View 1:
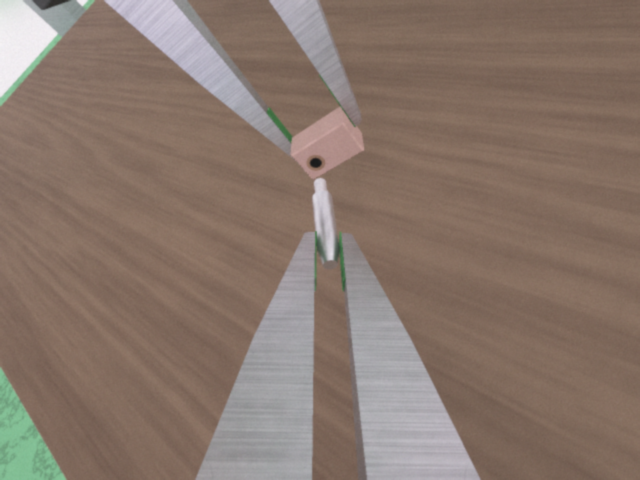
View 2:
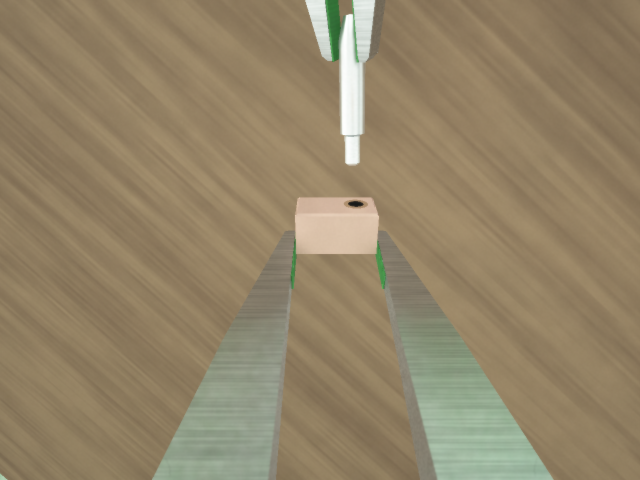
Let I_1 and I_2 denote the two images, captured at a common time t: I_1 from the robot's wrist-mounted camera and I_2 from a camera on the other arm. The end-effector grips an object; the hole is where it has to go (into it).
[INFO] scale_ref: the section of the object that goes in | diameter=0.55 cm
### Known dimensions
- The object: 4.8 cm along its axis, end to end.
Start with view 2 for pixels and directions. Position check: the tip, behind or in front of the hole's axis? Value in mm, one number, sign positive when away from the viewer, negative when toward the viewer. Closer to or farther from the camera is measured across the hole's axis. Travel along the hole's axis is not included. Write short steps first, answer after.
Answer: View 2: tip at (352, 164), hole at (355, 204)
View 1: tip at (319, 181), hole at (315, 162)
Let g be the gap along the axis, d the offset away from view 2's camera, and s the offset to the right in view 2
s ≈ -1.8 mm
In view 2 it looks 14.3 mm out along the axis: 0.93 g + 0.36 d = 14.3
In view 1 it looks 1.9 mm across the axis (right is positive): 0.52 d - 0.85 s = 1.9
Solving: g = 15.1 mm, d = 0.7 mm
=> 0.7

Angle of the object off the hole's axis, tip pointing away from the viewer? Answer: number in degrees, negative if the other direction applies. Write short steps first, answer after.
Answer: If it were straight, the object would be seen about 74° from end-on
It's seen about 80° from end-on
Its back end leans 80 - 74 = 6° away from the viewer, so its tip points toward the viewer
=> -6

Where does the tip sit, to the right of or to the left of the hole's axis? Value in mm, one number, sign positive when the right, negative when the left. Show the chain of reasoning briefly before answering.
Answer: Tip at (352, 164), hole at (355, 204)
Gap along the axis ≈ 15.0 mm
Pushed straight in, it lands at (351, 203)
Its miss has a component of 4.7 px to the left
Scale that way ≈ 2.64 px/mm
Offset = 4.7 / 2.64 = 1.8 mm
=> -1.8

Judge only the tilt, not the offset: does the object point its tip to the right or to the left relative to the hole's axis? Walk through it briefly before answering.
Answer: Tip at (352, 164)
30 mm back along its center line: (352, 75)
If it were straight, that would be at (355, 75)
The difference has a component of 3.7 px to the left
At about 3.0 px/mm, that's 3.7 / 3.0 = 1.2 mm
Its back end leans asin(1.2 / 30) = 2° that way, so its tip points to the right
=> Right
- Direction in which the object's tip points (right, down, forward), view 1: [-0.08, -0.75, 0.65]
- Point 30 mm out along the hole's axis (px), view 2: (359, 122)
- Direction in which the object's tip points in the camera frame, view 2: [0.03, 0.93, 0.36]
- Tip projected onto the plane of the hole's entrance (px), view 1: (319, 162)
